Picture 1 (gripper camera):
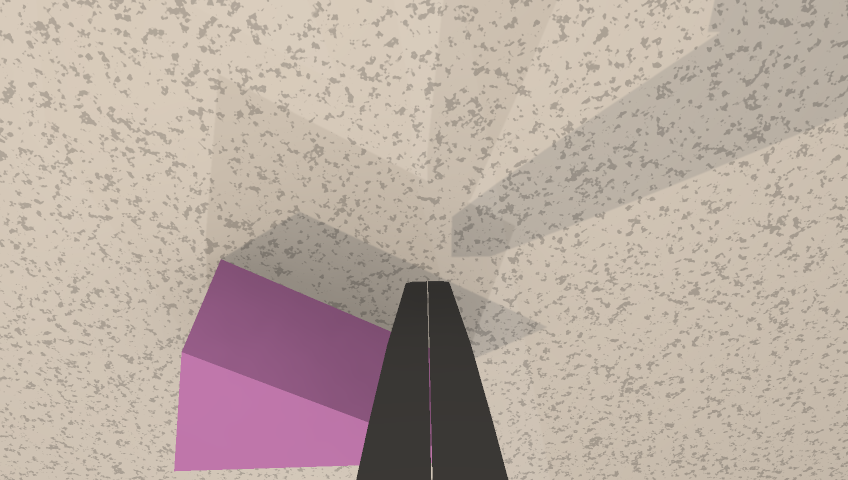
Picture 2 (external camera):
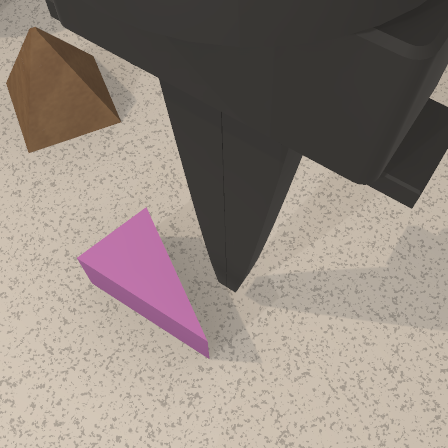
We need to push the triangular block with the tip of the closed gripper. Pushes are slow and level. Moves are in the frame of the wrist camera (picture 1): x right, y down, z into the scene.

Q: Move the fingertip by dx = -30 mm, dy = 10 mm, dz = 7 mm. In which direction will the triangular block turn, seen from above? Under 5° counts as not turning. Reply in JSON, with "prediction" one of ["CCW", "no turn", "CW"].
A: {"prediction": "CCW"}
